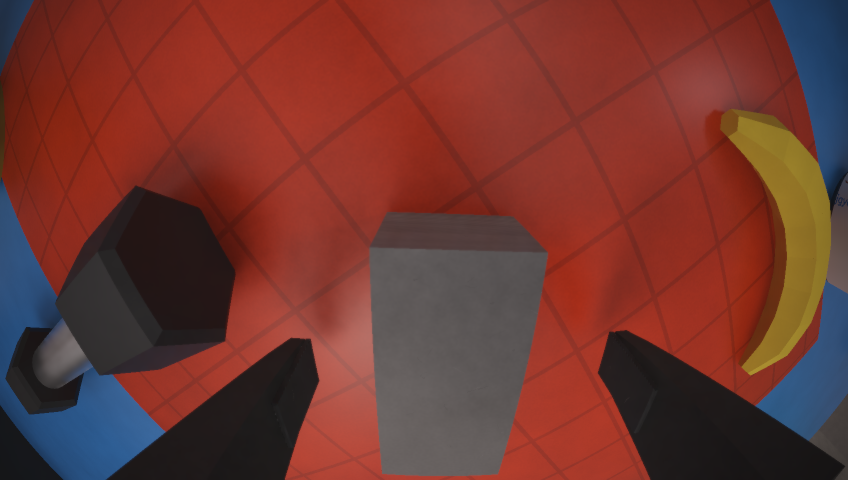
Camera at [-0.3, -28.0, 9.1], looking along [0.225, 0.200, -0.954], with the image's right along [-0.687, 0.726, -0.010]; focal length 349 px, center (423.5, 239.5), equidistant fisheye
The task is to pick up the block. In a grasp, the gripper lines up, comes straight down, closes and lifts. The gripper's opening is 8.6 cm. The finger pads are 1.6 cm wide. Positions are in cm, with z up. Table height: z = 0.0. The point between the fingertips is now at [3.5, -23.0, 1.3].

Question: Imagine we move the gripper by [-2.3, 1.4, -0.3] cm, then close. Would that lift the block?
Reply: No

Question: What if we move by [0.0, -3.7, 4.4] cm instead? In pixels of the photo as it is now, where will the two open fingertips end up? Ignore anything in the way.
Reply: [114, 363] and [604, 394]

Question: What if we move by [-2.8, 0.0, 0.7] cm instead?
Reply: [370, 315] and [680, 300]

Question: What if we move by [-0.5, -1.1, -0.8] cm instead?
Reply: [303, 314] and [588, 310]
